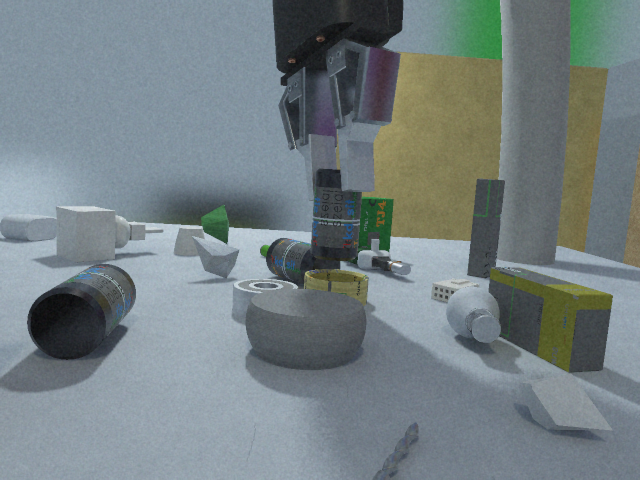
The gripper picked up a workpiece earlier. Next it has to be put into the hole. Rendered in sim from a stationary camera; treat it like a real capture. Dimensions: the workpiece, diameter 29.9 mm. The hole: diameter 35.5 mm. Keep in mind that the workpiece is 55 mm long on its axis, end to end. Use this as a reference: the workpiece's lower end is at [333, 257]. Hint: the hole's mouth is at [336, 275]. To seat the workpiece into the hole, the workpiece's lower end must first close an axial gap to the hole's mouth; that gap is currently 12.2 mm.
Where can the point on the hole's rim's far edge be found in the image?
[337, 270]

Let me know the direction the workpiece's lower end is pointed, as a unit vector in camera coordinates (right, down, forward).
[-0.06, 0.99, 0.13]

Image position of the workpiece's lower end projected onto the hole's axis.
[338, 256]

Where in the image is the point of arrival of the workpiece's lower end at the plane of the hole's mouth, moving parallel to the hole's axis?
[332, 276]
